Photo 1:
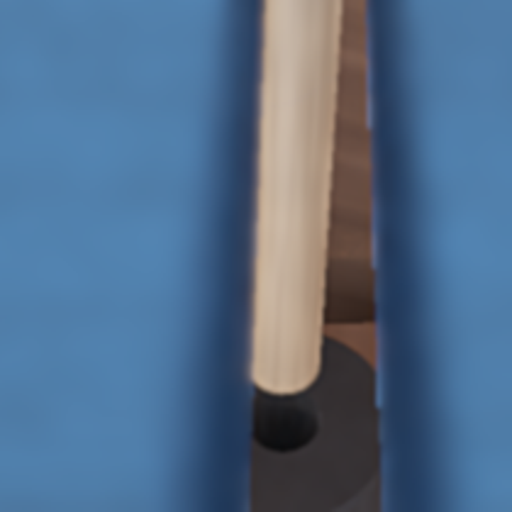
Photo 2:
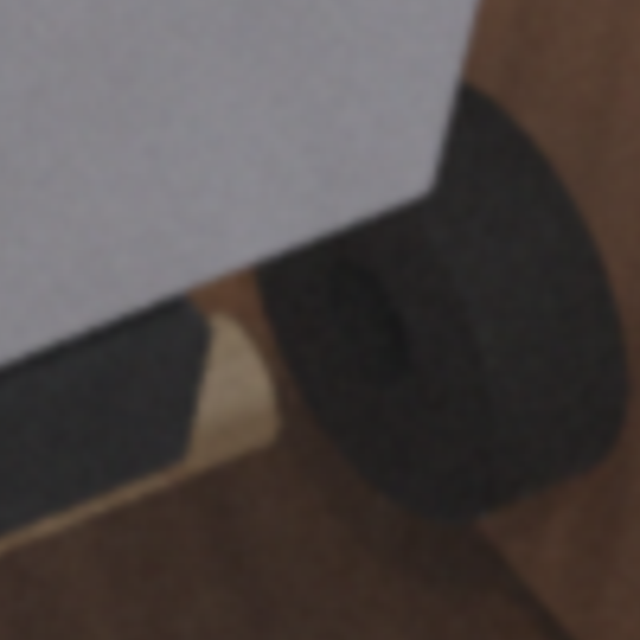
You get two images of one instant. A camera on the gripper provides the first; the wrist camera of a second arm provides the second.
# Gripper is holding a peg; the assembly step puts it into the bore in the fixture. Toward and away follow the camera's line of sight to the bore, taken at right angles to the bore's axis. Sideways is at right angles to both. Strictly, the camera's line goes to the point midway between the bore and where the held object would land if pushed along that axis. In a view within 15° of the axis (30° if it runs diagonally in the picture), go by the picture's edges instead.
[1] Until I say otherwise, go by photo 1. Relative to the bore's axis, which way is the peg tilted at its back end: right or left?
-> Right
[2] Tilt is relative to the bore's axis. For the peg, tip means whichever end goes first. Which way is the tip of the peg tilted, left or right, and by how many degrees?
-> Left, 3 degrees
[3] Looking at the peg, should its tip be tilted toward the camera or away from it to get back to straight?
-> away
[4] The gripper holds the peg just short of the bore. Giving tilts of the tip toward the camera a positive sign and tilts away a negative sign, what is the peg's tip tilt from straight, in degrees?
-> +2°
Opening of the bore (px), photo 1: [283, 419]
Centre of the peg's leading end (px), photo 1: [282, 362]
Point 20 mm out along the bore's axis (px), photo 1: [281, 230]
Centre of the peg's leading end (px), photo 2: [240, 378]
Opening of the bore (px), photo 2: [367, 324]
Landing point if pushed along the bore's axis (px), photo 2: [367, 324]
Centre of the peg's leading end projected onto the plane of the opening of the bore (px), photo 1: [283, 419]
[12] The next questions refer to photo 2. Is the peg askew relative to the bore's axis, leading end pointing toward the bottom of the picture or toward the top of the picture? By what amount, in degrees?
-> Down, 1°
